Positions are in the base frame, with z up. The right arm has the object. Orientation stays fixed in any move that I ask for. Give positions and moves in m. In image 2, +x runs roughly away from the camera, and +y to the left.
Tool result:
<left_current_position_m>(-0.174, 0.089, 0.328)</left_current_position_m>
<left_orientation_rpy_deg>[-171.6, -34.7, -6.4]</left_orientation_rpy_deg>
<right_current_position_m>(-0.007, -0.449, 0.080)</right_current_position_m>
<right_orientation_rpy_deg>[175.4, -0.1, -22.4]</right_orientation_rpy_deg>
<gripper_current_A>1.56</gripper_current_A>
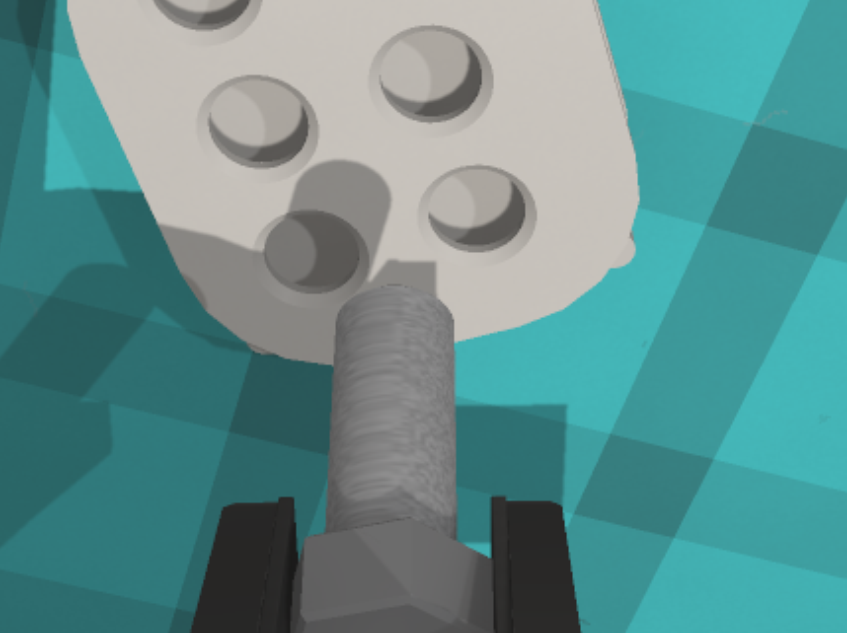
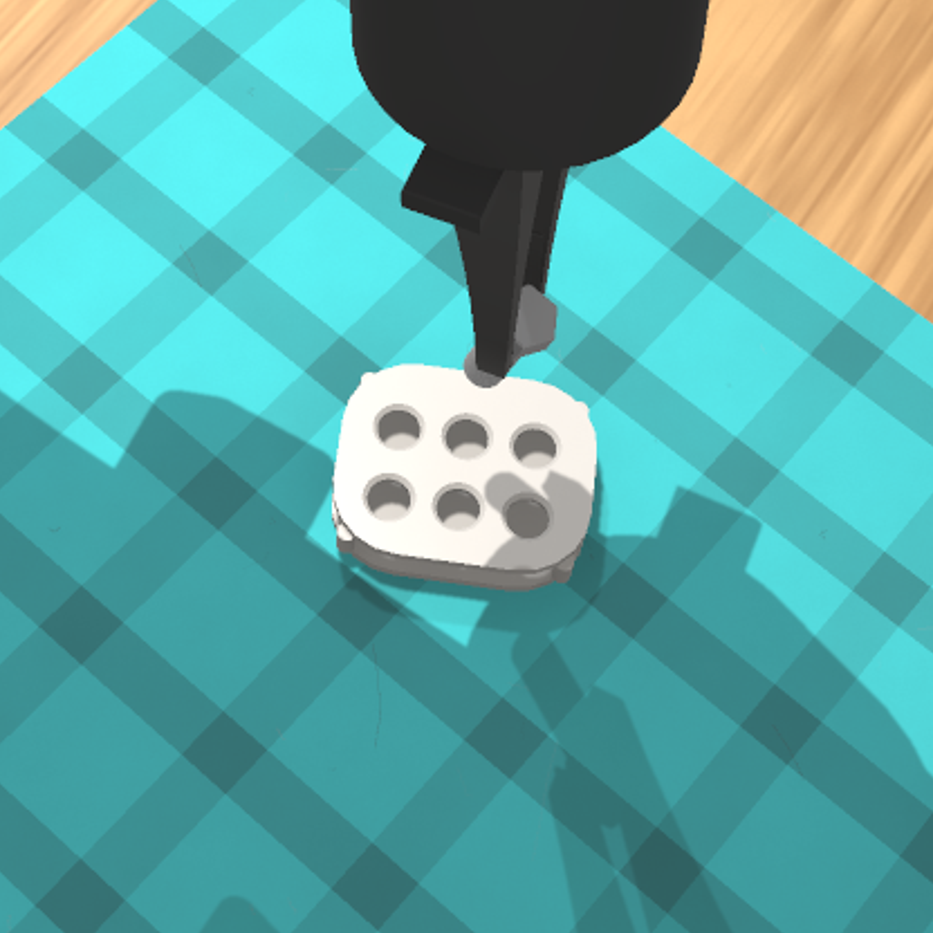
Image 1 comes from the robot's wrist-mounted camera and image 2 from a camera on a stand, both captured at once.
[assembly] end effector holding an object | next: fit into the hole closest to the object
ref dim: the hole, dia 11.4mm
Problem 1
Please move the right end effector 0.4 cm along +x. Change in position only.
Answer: (0.004, 0.000, 0.000)

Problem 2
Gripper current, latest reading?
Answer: 1.56 A
